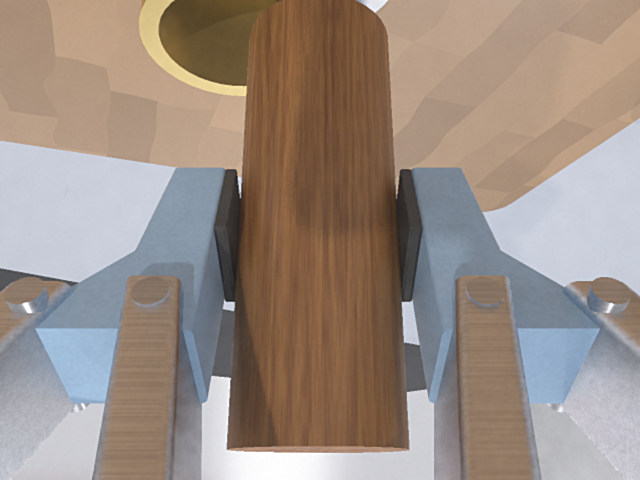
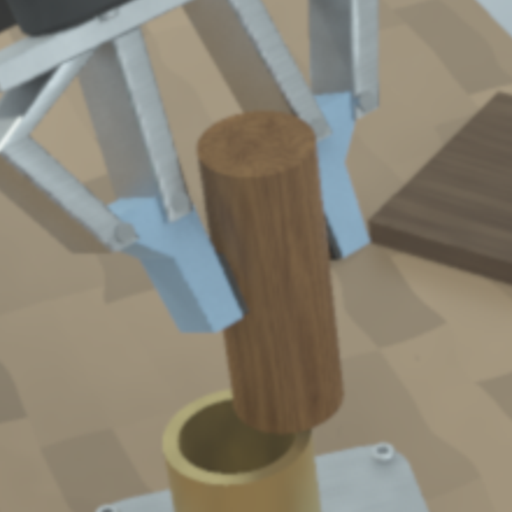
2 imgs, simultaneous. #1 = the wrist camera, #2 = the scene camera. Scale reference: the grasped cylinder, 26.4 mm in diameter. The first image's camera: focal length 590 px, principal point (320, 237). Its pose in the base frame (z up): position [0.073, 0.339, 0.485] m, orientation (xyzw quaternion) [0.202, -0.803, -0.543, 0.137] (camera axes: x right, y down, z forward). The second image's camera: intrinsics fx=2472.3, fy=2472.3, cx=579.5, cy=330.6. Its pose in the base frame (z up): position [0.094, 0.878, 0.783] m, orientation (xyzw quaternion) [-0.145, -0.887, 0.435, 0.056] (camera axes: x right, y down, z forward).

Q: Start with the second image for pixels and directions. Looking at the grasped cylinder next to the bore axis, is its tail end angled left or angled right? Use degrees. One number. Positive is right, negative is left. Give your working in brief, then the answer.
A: Tip at (288, 397)
50 mm back along its center line: (267, 228)
If it were straight, that would be at (267, 228)
The difference has a component of 0.0 px left
At about 4.44 px/mm, that's 0.0 / 4.44 = 0.0 mm
Its tail end leans asin(0.0 / 50) = 0° that way
Answer: 0
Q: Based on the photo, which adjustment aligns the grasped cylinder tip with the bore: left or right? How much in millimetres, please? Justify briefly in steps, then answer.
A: Tip at (288, 397), bore at (237, 435)
Gap along the axis ≈ 1.1 mm
Pushed straight in, it lands at (289, 401)
Its miss has a component of 56.1 px right
Scale that way ≈ 4.24 px/mm
Offset = 56.1 / 4.24 = 13.2 mm
Answer: 13.2 mm left
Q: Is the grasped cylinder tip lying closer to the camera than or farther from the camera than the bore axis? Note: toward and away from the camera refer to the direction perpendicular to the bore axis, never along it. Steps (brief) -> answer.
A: The second image: tip at (288, 397), bore at (237, 435)
The first image: tip at (318, 45), bore at (233, 41)
Let g be the gap along the axis, d the offset away from the second image's camera, and s the offset to the right in the second image
s ≈ 13.2 mm
In the second image it looks 7.0 mm out along the axis: 0.77 g + 0.64 d - 0.01 s = 7.0
In the first image it looks -1.3 mm out along the axis: 0.77 g - 0.58 d + 0.27 s = -1.3
Solving: g = 1.1 mm, d = 9.8 mm
Answer: farther
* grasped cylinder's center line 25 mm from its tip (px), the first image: (318, 159)
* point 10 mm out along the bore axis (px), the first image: (230, 85)
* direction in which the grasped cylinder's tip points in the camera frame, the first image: [0.00, -0.93, 0.37]
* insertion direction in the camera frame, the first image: [0.00, -0.93, 0.37]
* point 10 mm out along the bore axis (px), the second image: (232, 402)
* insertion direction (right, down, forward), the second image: [0.03, 0.79, 0.62]
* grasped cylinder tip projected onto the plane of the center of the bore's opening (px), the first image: (318, 40)
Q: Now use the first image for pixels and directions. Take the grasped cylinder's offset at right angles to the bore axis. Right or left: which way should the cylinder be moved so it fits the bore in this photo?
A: left
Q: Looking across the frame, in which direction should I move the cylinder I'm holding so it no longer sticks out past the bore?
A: To the left.
